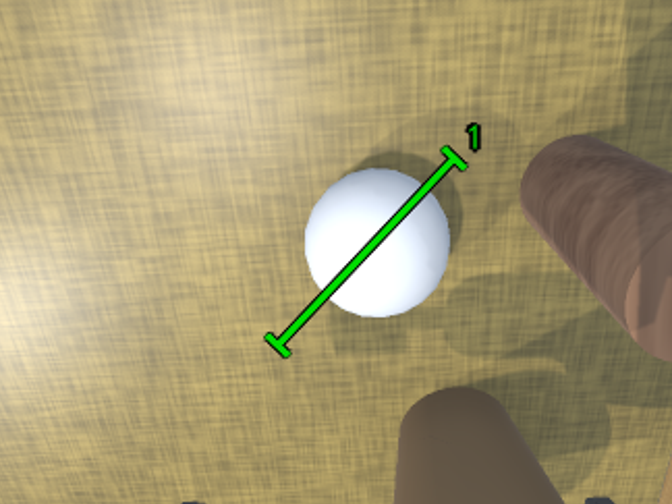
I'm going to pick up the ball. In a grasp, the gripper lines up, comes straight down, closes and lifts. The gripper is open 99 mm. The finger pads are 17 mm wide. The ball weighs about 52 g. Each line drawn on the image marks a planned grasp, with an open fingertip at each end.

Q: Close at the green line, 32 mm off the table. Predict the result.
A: It's held firmly, and lifts cleanly.
